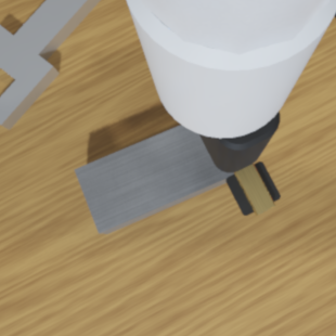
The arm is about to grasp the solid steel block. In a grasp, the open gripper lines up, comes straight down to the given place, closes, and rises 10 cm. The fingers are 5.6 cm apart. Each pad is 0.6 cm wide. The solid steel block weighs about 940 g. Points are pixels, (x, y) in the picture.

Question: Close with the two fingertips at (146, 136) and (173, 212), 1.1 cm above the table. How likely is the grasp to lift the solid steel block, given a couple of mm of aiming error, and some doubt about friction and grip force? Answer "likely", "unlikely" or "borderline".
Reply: likely
